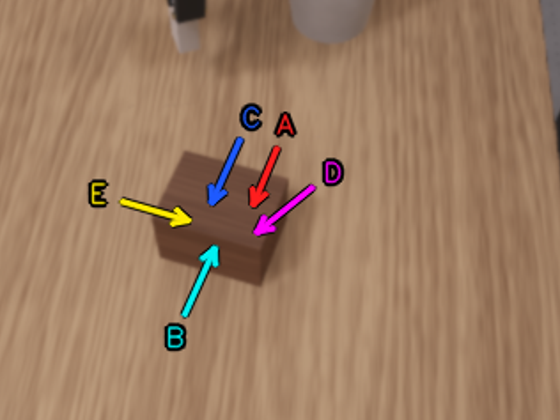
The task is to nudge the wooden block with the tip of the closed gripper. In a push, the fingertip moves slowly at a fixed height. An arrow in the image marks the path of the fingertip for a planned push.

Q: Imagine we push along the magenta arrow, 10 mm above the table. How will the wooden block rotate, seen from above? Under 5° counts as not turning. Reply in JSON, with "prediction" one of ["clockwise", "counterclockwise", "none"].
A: {"prediction": "clockwise"}
